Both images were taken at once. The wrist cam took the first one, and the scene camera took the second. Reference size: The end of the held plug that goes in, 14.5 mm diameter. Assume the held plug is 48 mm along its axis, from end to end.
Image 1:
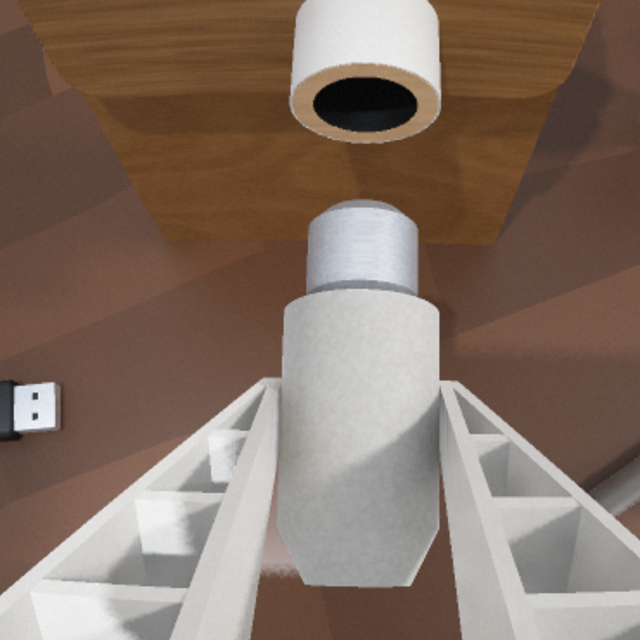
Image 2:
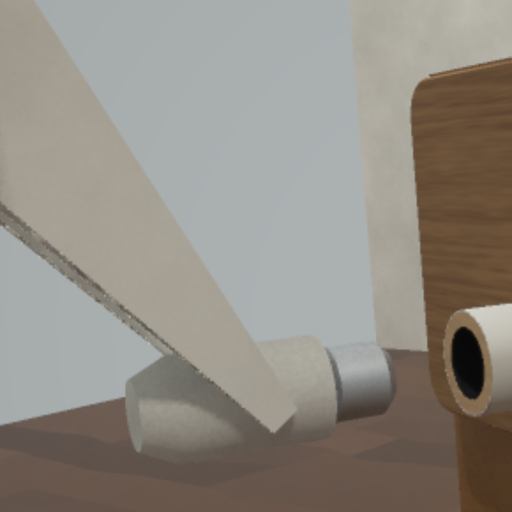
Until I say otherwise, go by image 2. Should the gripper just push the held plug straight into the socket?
Yes. It's lined up and straight, so guide it straight in.
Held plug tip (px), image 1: (363, 216)
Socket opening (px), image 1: (365, 105)
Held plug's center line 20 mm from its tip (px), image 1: (360, 360)
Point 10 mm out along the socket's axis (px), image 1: (364, 165)
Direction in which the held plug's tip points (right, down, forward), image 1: [0.01, -0.98, 0.19]
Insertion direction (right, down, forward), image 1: [0.01, -0.98, 0.19]
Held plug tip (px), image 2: (386, 376)
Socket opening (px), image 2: (467, 363)
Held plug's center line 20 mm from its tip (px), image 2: (287, 391)
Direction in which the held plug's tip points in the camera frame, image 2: [0.88, -0.12, 0.46]
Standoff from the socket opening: 17.7 mm
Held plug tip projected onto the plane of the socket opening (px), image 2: (467, 363)
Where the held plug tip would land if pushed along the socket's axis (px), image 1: (365, 105)
